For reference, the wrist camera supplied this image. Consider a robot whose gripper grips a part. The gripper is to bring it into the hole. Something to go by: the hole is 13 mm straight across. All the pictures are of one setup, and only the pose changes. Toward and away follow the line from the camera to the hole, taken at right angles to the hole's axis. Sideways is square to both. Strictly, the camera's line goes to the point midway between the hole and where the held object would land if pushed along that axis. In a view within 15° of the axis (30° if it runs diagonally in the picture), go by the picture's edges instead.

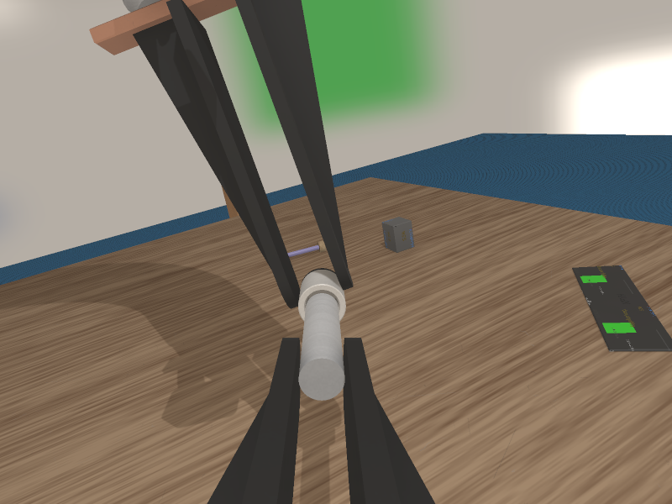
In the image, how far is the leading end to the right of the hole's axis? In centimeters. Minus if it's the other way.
0.00
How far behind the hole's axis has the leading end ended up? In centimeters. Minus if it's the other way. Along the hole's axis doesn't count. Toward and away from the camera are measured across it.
0.00
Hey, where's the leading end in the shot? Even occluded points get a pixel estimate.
[322, 308]
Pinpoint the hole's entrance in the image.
[322, 307]

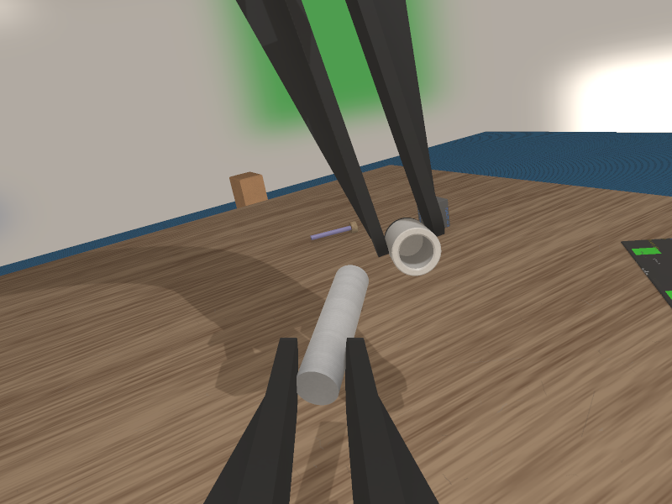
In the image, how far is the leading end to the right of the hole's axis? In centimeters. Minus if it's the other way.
-2.61
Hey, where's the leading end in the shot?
[351, 279]
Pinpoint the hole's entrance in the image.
[416, 252]

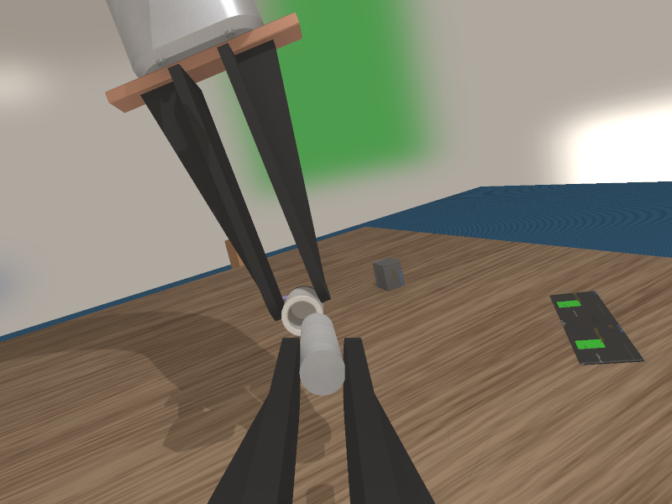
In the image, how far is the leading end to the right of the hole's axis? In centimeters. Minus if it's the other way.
0.71
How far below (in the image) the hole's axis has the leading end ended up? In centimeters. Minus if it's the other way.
-0.18
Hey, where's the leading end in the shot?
[317, 329]
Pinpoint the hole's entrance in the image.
[302, 316]

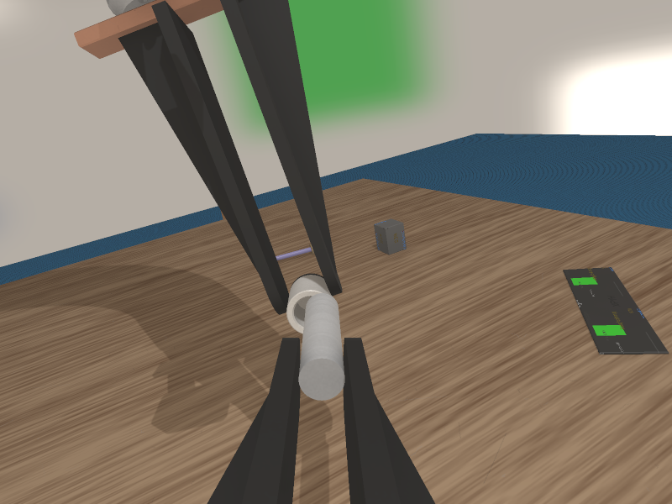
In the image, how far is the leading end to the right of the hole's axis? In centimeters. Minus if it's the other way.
0.44
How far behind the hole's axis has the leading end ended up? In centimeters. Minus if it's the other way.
-0.19
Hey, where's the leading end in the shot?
[322, 308]
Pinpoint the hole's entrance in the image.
[310, 313]

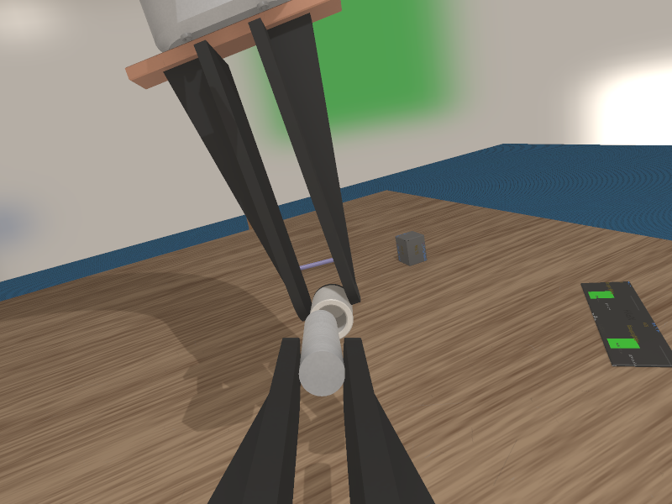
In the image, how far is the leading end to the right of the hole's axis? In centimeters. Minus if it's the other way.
-0.40
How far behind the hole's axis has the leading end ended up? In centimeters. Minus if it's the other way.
-0.34
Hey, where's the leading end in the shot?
[320, 325]
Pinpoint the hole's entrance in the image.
[331, 320]
